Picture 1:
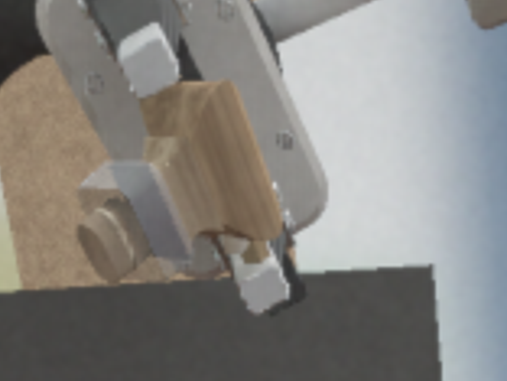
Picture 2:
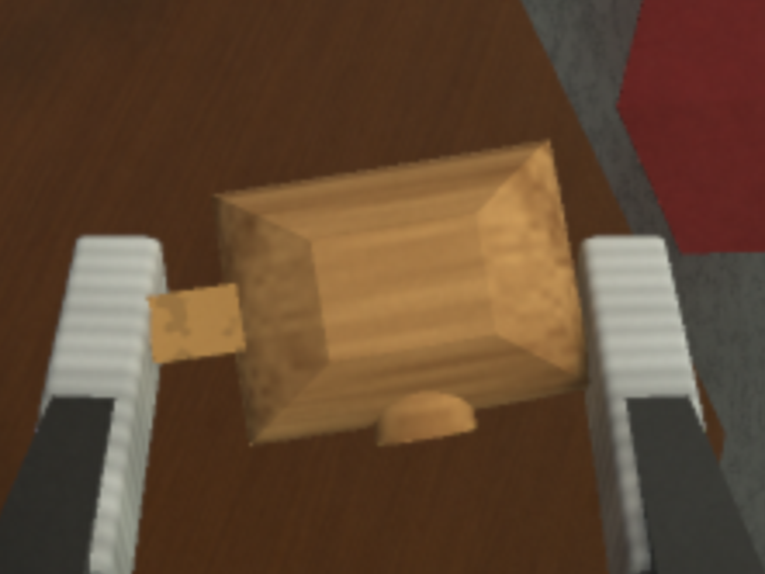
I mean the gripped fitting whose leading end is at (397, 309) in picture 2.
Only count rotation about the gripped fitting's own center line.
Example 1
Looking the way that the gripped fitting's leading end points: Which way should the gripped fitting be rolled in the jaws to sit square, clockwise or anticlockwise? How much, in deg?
Clockwise, 9.3°
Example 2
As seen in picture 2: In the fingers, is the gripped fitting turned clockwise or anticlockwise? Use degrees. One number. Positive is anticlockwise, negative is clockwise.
9.3
